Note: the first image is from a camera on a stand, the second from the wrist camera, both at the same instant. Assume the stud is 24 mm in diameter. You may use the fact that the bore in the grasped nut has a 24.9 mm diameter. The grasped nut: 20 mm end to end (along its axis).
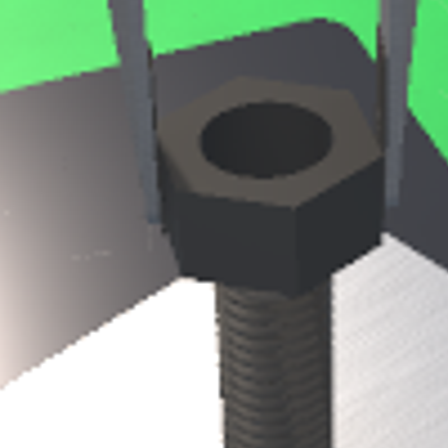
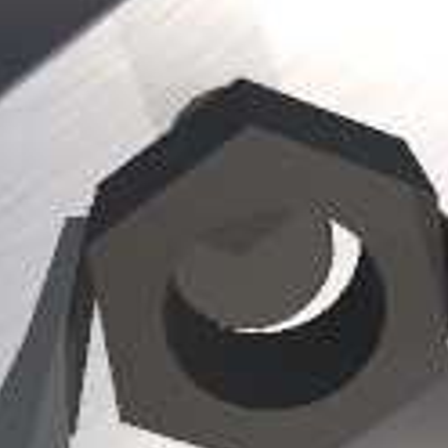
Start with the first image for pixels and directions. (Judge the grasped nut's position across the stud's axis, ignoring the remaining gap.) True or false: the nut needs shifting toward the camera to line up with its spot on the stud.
False

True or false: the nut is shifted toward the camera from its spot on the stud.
True

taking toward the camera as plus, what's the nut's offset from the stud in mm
+5.8 mm

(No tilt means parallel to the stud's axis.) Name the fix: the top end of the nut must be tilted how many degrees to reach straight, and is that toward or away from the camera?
2.6 degrees toward the camera
